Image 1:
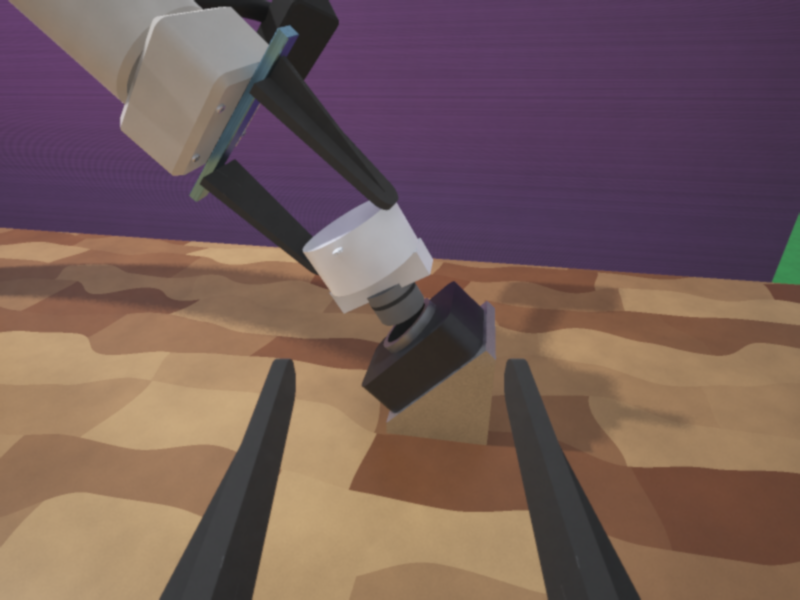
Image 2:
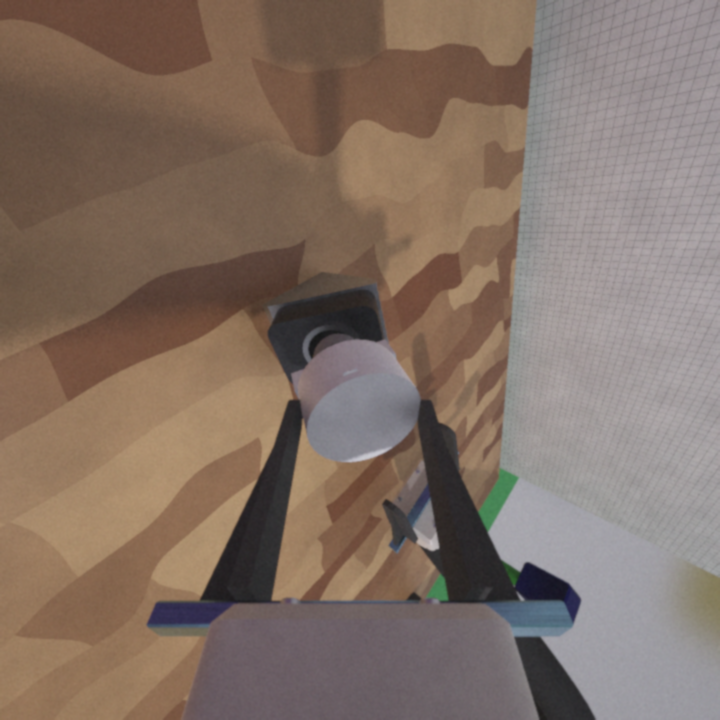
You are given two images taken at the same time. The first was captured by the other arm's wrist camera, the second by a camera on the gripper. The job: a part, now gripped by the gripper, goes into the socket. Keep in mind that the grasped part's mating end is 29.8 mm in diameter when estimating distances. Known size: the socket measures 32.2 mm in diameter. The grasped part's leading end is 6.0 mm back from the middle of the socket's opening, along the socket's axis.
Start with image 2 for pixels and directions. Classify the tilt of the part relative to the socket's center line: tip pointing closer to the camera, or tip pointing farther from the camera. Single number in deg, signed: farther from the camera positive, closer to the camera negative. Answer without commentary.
3
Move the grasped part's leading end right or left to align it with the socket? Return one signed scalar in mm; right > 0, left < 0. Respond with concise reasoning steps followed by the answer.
Tip at (336, 352), socket at (332, 350)
Gap along the axis ≈ 6.0 mm
Pushed straight in, it lands at (336, 347)
Its miss has a component of 4.1 px right
Scale that way ≈ 1.51 px/mm
Offset = 4.1 / 1.51 = 2.7 mm
=> -2.7
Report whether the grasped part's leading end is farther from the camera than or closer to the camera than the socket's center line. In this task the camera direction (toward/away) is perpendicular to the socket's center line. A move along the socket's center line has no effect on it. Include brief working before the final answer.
Image 2: tip at (336, 352), socket at (332, 350)
Image 1: tip at (403, 310), socket at (406, 322)
Let g be the gap along the axis, d the offset away from image 2's camera, and s the offset to the right in image 2
s ≈ 2.7 mm
In image 2 it looks 1.0 mm out along the axis: 0.57 g + 0.82 d - 0.01 s = 1.0
In image 1 it looks 5.8 mm out along the axis: 0.97 g - 0.16 d - 0.18 s = 5.8
Solving: g = 6.0 mm, d = -2.9 mm
=> closer
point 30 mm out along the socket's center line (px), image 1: (369, 288)
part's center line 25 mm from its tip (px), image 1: (382, 277)
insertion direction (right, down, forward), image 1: [0.72, 0.67, 0.20]
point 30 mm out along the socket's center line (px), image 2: (328, 379)
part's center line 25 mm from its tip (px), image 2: (346, 375)
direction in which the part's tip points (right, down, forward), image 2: [-0.29, -0.55, 0.78]
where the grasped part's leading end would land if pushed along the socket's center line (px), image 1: (410, 317)
